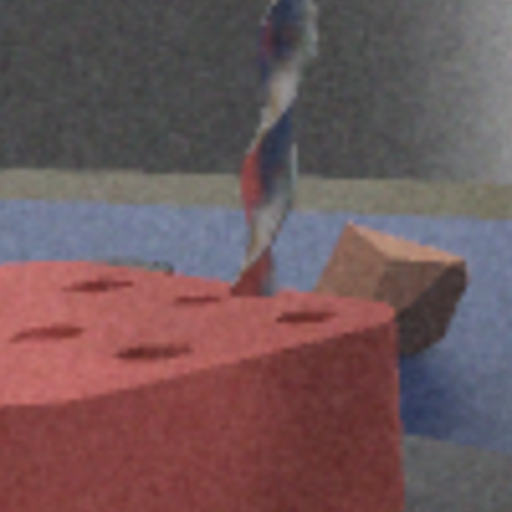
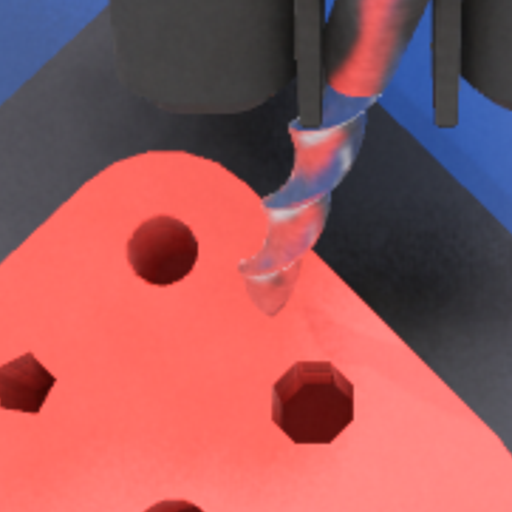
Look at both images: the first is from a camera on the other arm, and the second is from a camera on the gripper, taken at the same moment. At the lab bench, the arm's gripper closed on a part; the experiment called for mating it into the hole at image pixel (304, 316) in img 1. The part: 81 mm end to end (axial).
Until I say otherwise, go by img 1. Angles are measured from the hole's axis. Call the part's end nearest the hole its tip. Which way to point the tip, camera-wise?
Toward the camera.
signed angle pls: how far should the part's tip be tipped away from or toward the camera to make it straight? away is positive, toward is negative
-13°
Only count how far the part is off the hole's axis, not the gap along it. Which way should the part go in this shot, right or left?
It should go right.
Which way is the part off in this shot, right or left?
It's off to the left.
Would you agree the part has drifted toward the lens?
Yes
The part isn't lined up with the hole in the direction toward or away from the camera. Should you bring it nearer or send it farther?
Farther
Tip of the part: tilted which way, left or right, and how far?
11° to the left
